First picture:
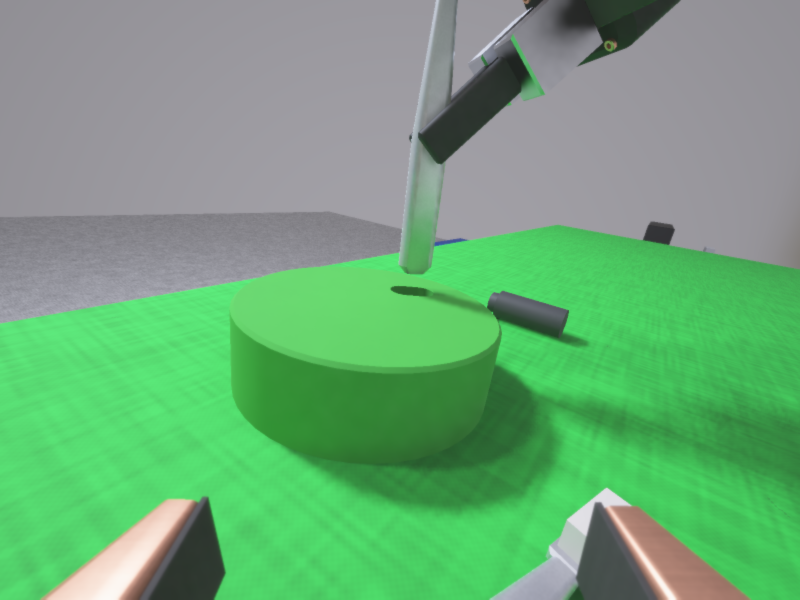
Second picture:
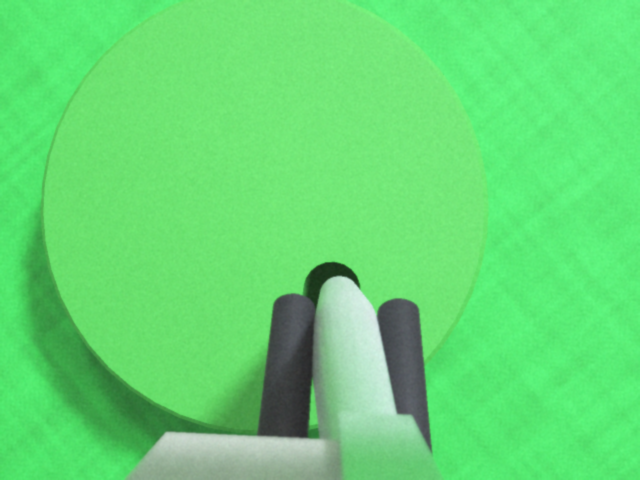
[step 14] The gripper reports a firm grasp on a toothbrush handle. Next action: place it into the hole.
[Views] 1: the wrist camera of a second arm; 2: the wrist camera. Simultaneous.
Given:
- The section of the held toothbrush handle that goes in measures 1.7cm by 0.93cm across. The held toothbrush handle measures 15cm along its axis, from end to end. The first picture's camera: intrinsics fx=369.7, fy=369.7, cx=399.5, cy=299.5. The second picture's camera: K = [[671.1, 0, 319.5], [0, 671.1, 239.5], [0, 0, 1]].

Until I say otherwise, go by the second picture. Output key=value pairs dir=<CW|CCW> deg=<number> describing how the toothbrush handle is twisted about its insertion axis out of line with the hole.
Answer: dir=CCW deg=4

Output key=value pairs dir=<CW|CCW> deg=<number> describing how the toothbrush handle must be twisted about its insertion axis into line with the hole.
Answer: dir=CW deg=4

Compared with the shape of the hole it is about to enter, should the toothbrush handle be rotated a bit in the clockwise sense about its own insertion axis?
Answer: Yes

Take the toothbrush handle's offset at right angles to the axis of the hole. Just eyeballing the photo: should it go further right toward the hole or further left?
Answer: It should go further left.
